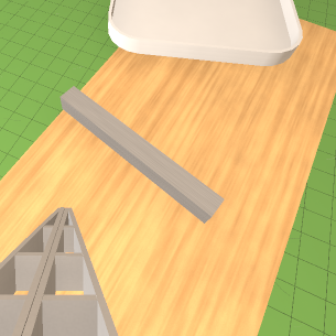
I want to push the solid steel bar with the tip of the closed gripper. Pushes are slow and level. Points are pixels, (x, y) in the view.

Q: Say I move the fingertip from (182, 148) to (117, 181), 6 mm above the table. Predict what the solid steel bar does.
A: It slides, and turns clockwise by about 40° (seen from above).
